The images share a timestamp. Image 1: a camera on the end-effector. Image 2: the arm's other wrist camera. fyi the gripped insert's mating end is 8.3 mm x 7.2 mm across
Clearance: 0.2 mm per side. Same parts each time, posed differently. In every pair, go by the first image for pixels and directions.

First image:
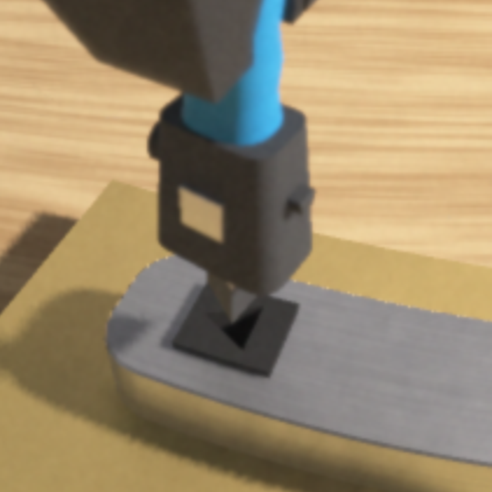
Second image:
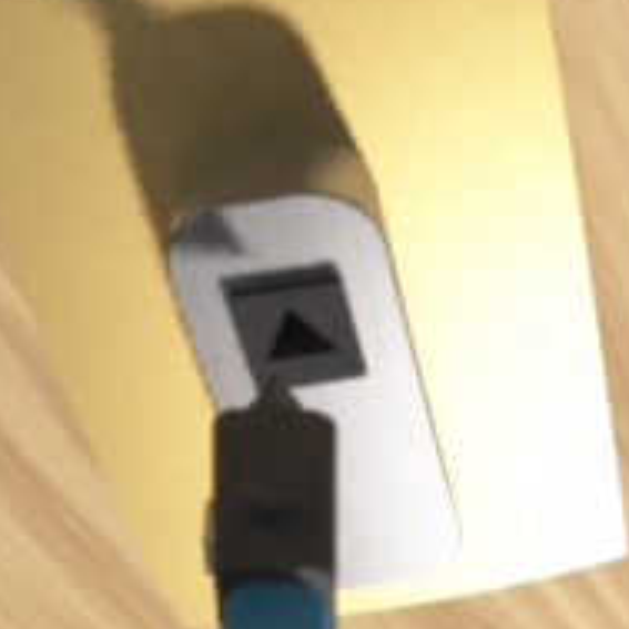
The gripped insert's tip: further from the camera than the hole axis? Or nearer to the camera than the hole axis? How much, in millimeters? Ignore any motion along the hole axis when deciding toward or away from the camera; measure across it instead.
Nearer, 2.9 mm
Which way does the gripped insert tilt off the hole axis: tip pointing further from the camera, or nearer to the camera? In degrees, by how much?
0 deg
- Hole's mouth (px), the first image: (237, 323)

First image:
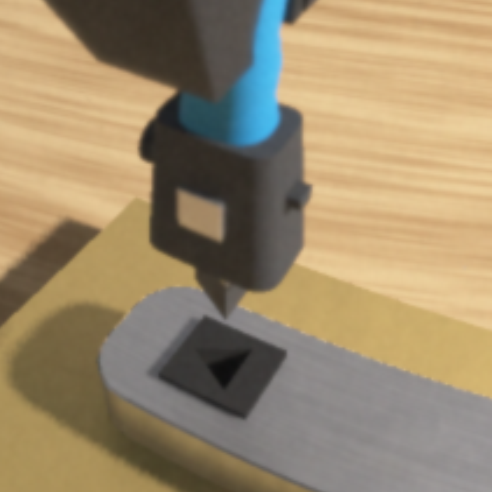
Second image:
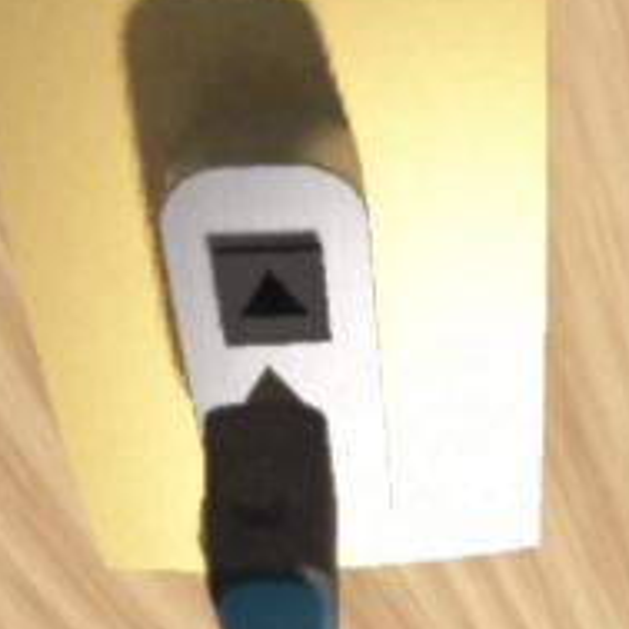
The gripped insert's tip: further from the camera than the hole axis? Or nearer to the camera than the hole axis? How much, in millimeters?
0.0 mm
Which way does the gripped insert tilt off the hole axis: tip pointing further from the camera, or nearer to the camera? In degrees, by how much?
0 deg
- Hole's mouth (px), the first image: (223, 362)

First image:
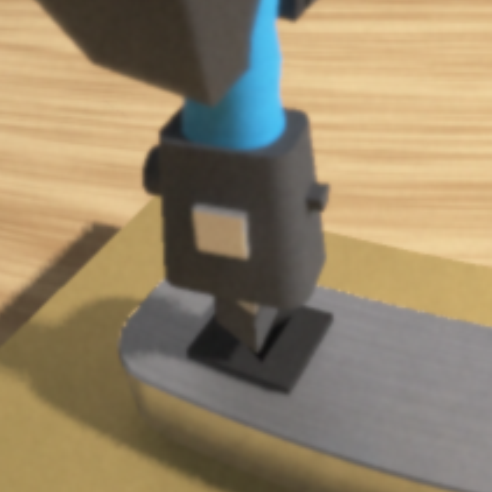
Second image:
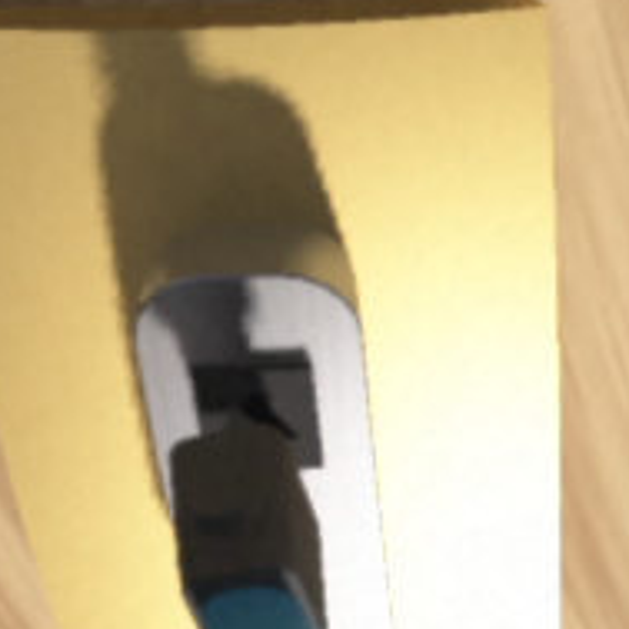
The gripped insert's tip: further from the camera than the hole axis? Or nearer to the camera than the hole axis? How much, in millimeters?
Nearer, 1.3 mm
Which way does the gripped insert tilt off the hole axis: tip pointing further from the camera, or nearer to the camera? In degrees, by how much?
Nearer, 4 deg
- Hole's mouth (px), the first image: (260, 333)
